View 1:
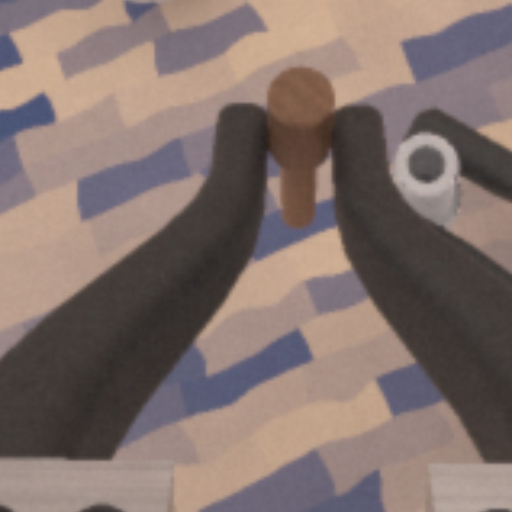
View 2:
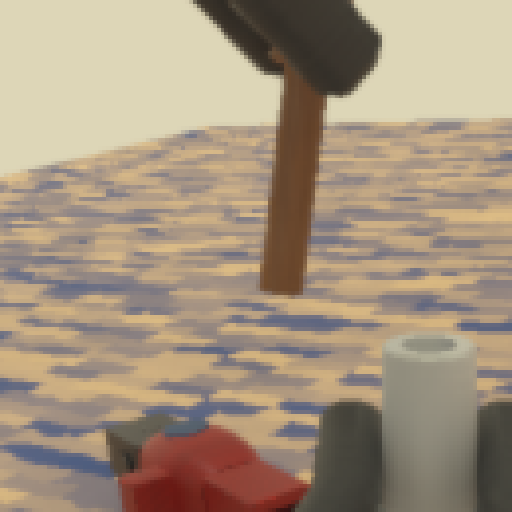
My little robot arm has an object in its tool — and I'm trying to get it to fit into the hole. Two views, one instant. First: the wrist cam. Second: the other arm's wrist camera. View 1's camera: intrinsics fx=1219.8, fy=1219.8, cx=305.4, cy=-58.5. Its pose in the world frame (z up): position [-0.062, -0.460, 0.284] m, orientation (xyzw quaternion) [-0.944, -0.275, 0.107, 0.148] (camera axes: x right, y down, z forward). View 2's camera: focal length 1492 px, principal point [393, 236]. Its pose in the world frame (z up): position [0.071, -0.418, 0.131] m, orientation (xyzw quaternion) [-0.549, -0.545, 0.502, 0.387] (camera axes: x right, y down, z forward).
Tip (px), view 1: [298, 212]
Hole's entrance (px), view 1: [426, 164]
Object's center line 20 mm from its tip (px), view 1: [299, 163]
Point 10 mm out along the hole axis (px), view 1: [428, 146]
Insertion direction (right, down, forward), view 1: [0.05, 0.44, 0.90]
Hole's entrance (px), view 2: [428, 344]
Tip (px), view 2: [280, 290]
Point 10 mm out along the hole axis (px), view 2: [428, 253]
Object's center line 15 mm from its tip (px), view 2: [295, 164]
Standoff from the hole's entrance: 3 mm
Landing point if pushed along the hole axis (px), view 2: [281, 311]
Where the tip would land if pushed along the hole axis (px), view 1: [299, 216]

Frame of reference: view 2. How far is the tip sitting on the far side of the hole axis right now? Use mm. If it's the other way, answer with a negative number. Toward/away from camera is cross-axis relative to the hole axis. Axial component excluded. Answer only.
15

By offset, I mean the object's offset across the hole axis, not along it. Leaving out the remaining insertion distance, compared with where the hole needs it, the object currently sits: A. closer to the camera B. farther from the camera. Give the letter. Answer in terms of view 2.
B

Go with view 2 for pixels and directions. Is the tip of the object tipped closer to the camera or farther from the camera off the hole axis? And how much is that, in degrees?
0 degrees

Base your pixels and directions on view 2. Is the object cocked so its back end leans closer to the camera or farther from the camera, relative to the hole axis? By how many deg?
0 degrees

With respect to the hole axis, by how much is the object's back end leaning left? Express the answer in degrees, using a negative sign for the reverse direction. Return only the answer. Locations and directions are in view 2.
-8

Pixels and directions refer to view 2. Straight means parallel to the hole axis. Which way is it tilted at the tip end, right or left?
left

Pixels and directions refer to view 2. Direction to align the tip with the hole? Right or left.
Right

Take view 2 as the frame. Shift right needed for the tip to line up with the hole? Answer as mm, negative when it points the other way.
17
